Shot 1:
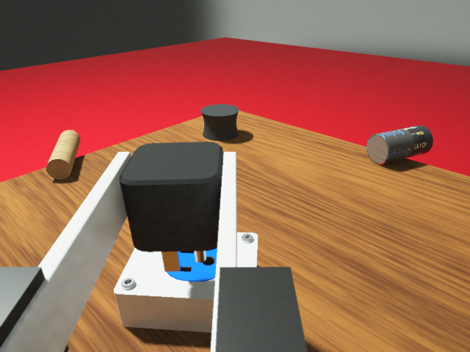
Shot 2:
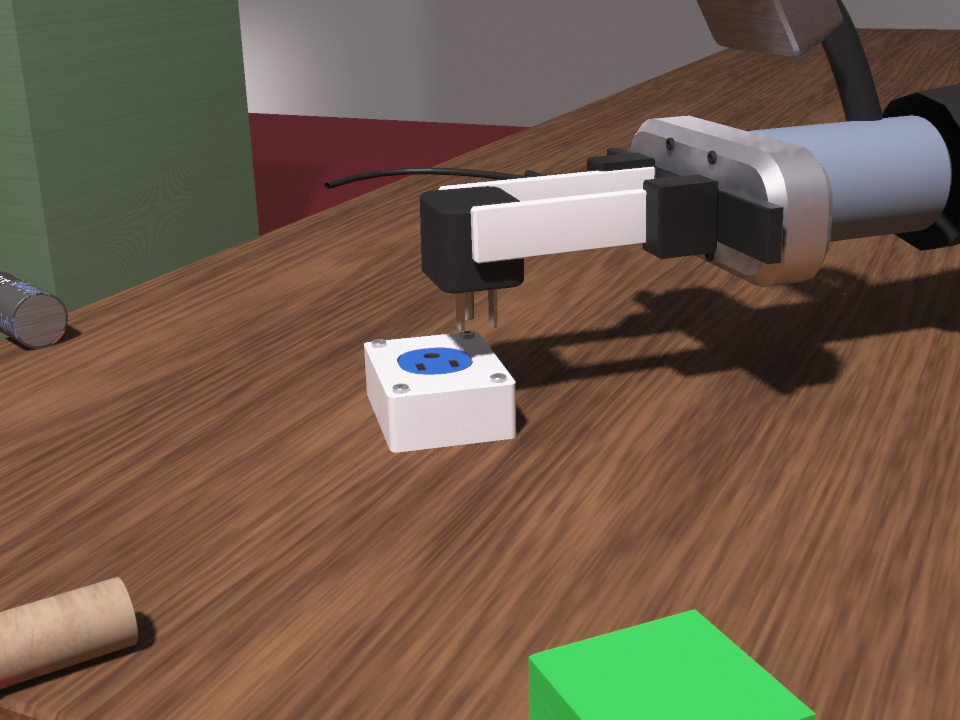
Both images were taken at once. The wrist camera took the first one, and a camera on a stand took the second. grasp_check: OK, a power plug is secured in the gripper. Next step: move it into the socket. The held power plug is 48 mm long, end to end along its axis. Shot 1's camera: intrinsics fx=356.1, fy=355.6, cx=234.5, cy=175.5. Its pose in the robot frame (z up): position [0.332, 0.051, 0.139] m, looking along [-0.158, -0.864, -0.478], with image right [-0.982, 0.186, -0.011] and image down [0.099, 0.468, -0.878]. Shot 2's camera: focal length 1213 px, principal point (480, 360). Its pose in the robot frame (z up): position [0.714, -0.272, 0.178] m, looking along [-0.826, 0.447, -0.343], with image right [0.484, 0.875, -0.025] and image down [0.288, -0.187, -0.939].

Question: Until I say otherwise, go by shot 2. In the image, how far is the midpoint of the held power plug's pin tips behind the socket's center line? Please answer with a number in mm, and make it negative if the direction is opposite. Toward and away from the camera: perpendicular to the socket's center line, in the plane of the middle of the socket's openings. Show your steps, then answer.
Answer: Shot 2: tip at (472, 323), socket at (434, 360)
Shot 1: tip at (186, 259), socket at (196, 260)
Let g be the gap along the axis, d the offset away from shot 2's camera, and s the offset to the right in shot 2
s ≈ 14.7 mm
In shot 2 it looks 13.4 mm out along the axis: 0.94 g + 0.34 d - 0.01 s = 13.4
In shot 1 it looks -4.0 mm across the axis (right is positive): 0.91 d - 0.42 s = -4.0
Solving: g = 13.5 mm, d = 2.4 mm
Answer: +2.4

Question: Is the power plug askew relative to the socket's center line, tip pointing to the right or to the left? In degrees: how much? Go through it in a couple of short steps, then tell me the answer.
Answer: Tip at (472, 323)
30 mm back along its center line: (471, 246)
If it were straight, that would be at (470, 245)
The difference has a component of 1.3 px to the right
At about 2.72 px/mm, that's 1.3 / 2.72 = 0.5 mm
Its rear end leans asin(0.5 / 30) = 1° that way, so its tip points to the left
Answer: left, 1°

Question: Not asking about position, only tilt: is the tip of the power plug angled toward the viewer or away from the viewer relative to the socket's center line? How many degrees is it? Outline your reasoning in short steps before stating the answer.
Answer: If it were straight, the power plug would be seen about 72° from end-on
It's seen about 71° from end-on
Its rear end leans 72 - 71 = 1° toward the viewer, so its tip points away from the viewer
Answer: away, 1°
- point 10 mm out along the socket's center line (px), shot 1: (195, 243)
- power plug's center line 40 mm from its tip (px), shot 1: (176, 178)
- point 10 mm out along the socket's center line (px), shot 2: (433, 335)
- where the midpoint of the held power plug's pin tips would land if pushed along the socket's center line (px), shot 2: (473, 356)
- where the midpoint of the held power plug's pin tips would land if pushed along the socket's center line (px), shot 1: (189, 283)
